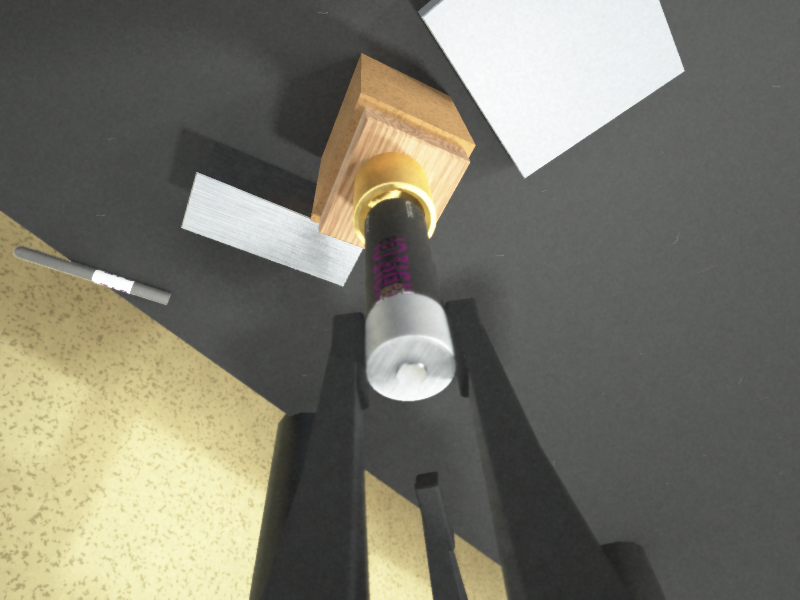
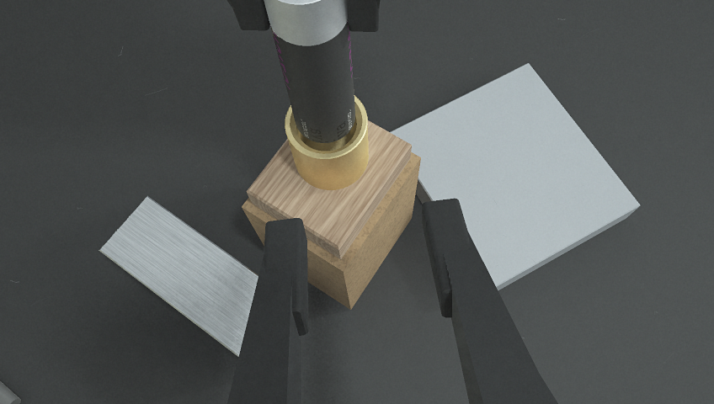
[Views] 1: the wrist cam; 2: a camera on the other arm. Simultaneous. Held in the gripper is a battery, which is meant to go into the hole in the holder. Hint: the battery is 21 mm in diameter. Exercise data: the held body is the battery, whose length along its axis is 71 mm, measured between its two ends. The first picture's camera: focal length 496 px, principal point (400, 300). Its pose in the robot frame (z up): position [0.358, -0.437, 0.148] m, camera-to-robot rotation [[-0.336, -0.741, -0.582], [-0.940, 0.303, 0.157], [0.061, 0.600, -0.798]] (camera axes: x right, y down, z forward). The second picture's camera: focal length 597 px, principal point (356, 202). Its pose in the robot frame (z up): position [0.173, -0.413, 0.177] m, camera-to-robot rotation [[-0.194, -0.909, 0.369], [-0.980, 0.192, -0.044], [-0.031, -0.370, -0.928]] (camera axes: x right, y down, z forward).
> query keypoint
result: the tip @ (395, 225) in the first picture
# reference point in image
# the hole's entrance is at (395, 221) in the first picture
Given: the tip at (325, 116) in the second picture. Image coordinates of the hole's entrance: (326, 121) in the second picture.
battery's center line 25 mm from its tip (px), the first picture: (399, 264)
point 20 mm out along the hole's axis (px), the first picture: (398, 251)
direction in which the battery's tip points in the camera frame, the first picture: [-0.06, -0.60, 0.80]
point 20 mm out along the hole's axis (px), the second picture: (321, 90)
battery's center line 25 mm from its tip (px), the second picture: (318, 75)
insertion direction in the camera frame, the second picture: [0.03, 0.37, 0.93]
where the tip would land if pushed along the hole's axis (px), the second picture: (325, 120)
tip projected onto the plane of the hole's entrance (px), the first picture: (394, 221)
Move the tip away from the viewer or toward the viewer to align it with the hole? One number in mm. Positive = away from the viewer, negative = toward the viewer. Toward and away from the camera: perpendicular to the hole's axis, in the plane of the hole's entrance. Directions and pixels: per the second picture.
0
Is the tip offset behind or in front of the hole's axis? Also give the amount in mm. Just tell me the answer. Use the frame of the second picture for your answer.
0 mm
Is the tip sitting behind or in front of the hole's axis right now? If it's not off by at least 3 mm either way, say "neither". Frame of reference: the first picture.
neither
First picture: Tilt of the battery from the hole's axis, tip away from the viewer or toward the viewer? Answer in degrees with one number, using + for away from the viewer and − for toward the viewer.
0
